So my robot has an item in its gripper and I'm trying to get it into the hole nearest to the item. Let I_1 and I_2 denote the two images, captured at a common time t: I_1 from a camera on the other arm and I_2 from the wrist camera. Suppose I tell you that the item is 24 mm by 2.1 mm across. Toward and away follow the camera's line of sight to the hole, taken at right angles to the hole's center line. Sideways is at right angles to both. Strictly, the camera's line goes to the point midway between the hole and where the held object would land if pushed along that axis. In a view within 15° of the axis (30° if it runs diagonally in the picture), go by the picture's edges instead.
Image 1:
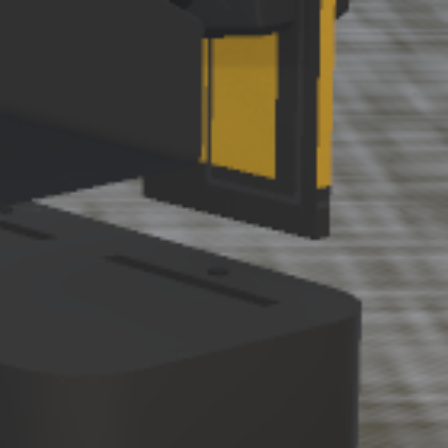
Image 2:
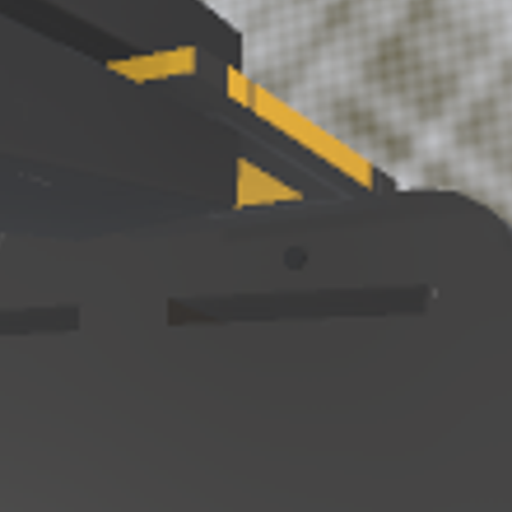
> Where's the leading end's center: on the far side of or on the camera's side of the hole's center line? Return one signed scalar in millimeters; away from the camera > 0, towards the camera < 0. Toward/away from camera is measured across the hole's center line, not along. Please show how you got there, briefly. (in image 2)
Image 2: leading end at (263, 211), hole at (292, 305)
Image 1: leading end at (234, 217), hole at (189, 280)
Let g be the gap along the axis, d the offset away from image 2's camera, and s the offset downward in image 2
s ≈ -5.7 mm
In image 2 it looks 5.6 mm out along the axis: 0.51 g + 0.86 d + 0.03 s = 5.6
In image 1 it looks 6.3 mm out along the axis: 0.97 g + 0.24 d - 0.07 s = 6.3
Solving: g = 5.2 mm, d = 3.6 mm
=> 3.6
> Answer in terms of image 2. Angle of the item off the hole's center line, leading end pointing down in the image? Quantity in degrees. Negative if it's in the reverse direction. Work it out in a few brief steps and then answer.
Leading end at (263, 211)
10 mm back along its center line: (202, 177)
If it were straight, that would be at (202, 177)
The difference has a component of 0.0 px down in the image
At about 12.88 px/mm, that's 0.0 / 12.88 = 0.0 mm
Its tail end leans asin(0.0 / 10) = 0° that way
=> 0
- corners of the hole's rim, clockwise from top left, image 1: (100, 258), (117, 254), (282, 302), (264, 306)
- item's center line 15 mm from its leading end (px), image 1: (236, 66)
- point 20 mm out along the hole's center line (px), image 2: (169, 245)
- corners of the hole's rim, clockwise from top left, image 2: (168, 298), (427, 284), (425, 313), (166, 325)
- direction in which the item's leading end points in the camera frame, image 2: [0.43, 0.02, 0.90]
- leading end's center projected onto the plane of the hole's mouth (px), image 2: (292, 228)
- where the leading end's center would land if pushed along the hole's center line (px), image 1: (234, 268)
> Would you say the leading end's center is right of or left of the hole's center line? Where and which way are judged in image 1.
right
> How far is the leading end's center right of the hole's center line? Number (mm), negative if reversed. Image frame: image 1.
4.5
